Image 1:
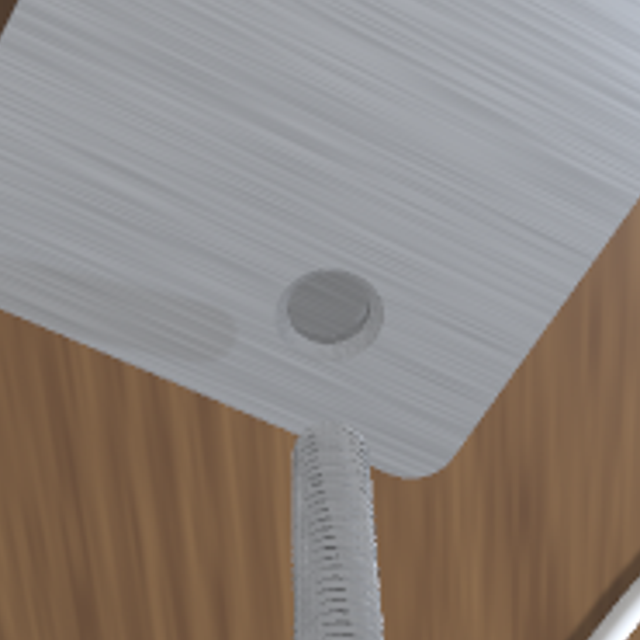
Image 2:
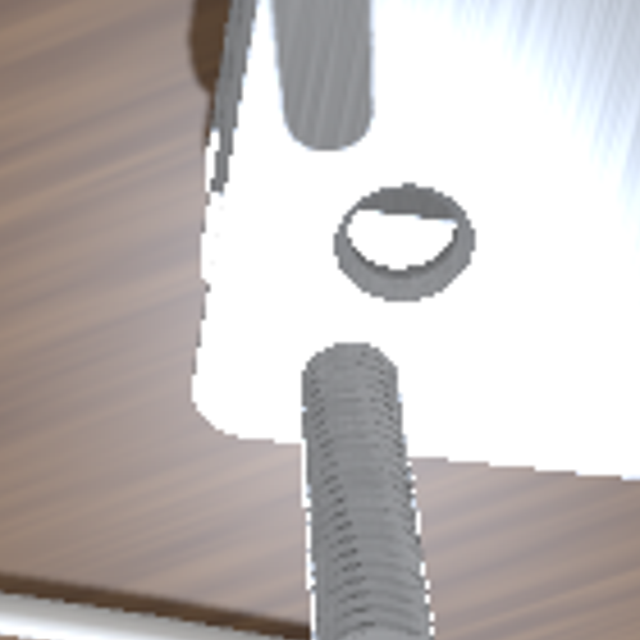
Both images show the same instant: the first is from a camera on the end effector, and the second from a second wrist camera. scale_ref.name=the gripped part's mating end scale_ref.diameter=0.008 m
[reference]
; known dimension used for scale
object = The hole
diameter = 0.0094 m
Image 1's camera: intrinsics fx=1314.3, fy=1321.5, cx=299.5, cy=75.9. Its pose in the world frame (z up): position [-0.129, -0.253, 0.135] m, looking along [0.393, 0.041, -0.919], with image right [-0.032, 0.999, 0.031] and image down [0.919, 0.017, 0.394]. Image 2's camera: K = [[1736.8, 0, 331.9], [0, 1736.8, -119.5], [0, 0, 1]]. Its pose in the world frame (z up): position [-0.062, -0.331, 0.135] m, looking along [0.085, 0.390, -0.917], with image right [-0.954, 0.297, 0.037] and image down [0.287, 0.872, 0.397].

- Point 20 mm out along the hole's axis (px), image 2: [424, 398]
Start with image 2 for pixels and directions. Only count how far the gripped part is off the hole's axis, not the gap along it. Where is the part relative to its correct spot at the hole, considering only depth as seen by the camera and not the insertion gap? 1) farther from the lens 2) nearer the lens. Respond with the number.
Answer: 1
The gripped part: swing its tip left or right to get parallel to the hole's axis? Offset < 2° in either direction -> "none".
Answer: none
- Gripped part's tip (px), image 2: [348, 379]
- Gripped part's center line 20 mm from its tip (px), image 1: [336, 594]
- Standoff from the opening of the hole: 16 mm
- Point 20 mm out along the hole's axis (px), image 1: [339, 430]
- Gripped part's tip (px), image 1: [330, 451]
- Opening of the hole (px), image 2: [404, 244]
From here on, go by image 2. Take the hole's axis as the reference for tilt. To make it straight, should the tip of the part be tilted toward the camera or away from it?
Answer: The tip should be tilted 2° toward the camera.
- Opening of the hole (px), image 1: [329, 316]
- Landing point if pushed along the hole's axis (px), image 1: [323, 358]
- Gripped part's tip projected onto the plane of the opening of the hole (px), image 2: [340, 257]
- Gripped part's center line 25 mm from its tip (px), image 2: [371, 623]
